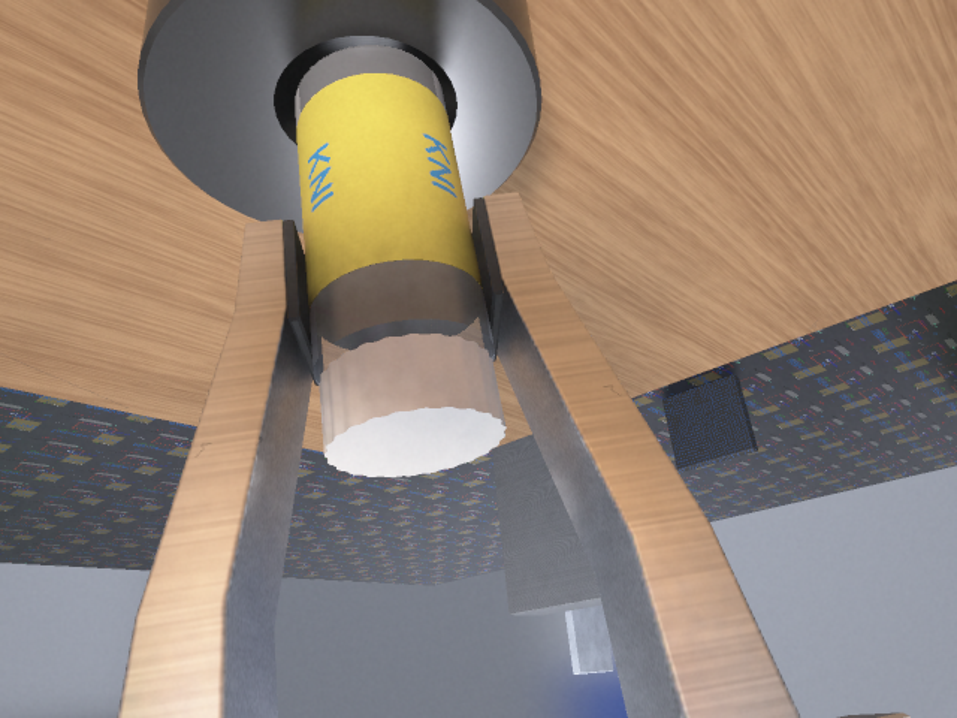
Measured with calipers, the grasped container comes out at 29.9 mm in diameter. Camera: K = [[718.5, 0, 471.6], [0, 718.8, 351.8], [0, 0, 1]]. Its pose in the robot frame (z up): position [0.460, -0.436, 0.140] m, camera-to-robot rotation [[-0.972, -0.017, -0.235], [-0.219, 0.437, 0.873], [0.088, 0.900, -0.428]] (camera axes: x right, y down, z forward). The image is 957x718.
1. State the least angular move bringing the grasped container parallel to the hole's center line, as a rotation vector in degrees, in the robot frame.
[-3, 4, 0]

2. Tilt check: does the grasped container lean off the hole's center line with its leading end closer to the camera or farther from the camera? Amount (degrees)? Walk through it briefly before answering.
If it were straight, the grasped container would be seen about 45° from end-on
It's seen about 42° from end-on
Its rear end leans 45 - 42 = 3° closer to the camera, so its leading end points farther from the camera
Answer: Farther, 3 degrees

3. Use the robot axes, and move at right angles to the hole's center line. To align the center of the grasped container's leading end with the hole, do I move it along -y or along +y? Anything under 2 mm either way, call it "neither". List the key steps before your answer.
Move right ≈ -0.5 mm, along [-0.99, -0.12, 0.00]
Move farther from the camera ≈ 4.1 mm, along [-0.12, 0.99, 0.00]
y: -0.5 × -0.12 + 4.1 × 0.99 = 4.1 mm
Answer: +y

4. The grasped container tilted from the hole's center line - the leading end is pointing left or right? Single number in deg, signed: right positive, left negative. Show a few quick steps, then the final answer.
Leading end at (369, 100)
50 mm back along its center line: (397, 307)
If it were straight, that would be at (377, 315)
The difference has a component of 20.5 px right
At about 5.8 px/mm, that's 20.5 / 5.8 = 3.5 mm
Its rear end leans asin(3.5 / 50) = 4° that way, so its leading end points left
Answer: -4

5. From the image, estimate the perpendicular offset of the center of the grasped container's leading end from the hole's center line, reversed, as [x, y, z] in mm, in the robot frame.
[0.1, 4.1, 0.0]

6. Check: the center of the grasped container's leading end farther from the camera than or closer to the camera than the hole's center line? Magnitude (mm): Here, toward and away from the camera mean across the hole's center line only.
Closer, 4.1 mm

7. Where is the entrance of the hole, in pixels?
(367, 110)

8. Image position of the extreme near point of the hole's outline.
(364, 35)

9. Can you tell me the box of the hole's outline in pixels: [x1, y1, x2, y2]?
[273, 35, 457, 170]

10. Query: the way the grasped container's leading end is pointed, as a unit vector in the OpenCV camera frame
[-0.16, -0.87, 0.46]

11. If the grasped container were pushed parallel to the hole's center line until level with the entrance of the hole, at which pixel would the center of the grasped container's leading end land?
(369, 95)
